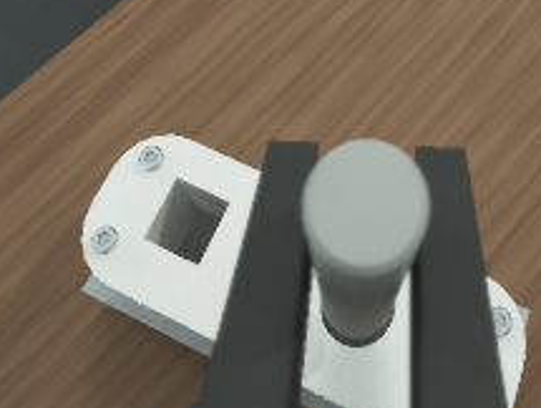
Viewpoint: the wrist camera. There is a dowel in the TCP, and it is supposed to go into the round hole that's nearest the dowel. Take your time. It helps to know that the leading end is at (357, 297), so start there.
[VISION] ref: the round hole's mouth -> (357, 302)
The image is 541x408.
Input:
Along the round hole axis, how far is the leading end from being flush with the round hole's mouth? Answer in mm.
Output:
Hard to tell from nearly end-on: roughly 6 to 22 mm. A side view would help.
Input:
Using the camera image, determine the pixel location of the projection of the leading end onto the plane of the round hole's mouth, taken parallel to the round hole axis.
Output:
(357, 304)
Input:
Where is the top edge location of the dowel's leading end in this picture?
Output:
(358, 263)
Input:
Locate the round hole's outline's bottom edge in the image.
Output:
(356, 347)
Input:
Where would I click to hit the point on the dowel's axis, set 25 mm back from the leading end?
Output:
(359, 275)
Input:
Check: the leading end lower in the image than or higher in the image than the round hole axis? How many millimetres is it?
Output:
0 mm
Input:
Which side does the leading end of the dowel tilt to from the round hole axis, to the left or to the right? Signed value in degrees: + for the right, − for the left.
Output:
0
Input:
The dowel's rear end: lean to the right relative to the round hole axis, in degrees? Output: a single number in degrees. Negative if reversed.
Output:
0
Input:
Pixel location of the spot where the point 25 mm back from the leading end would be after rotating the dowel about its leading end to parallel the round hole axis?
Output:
(358, 273)
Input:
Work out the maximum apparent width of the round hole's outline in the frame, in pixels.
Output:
88
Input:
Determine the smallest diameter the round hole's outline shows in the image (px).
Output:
76
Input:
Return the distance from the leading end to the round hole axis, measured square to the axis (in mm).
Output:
0
